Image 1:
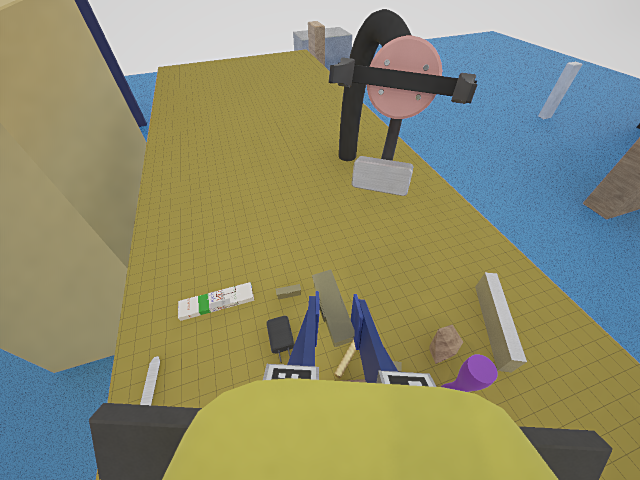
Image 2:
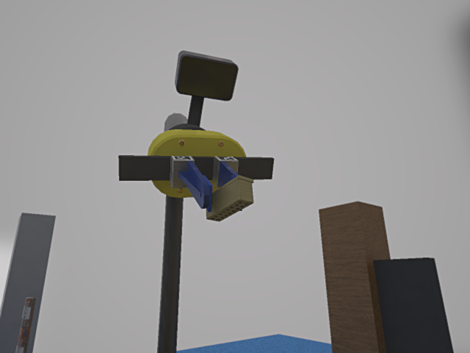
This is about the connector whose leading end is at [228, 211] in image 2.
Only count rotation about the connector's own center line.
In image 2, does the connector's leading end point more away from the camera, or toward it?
toward

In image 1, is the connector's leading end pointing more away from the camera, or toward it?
away

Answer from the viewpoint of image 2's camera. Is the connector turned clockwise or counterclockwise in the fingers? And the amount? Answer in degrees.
clockwise, 21 degrees

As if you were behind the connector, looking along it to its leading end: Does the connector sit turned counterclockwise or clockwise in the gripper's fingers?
counterclockwise
